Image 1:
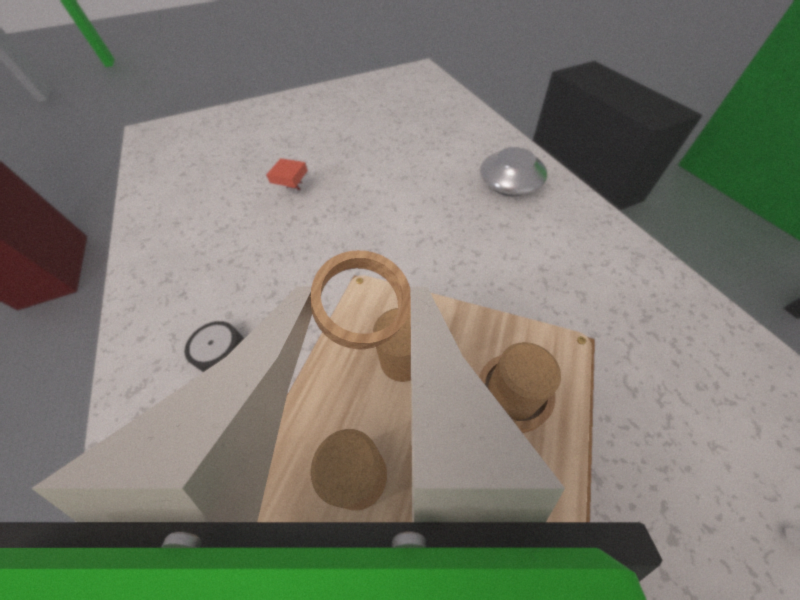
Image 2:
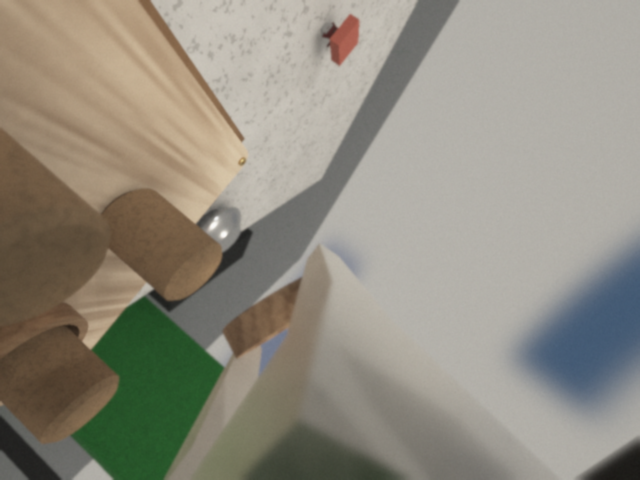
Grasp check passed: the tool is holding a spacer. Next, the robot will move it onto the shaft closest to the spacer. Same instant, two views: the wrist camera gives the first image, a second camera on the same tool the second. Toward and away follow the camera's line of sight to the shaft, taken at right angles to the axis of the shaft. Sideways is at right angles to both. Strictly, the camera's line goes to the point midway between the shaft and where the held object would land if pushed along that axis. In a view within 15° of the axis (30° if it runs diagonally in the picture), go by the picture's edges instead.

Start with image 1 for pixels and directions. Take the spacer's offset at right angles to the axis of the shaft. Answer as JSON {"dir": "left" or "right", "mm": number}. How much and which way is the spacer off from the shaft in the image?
{"dir": "left", "mm": 13.9}
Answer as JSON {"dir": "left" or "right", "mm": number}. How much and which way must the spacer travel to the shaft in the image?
{"dir": "right", "mm": 13.9}
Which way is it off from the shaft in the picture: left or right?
Left
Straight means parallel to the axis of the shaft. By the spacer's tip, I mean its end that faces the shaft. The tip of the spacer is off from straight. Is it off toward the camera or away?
away
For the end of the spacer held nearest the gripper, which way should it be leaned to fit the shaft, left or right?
left
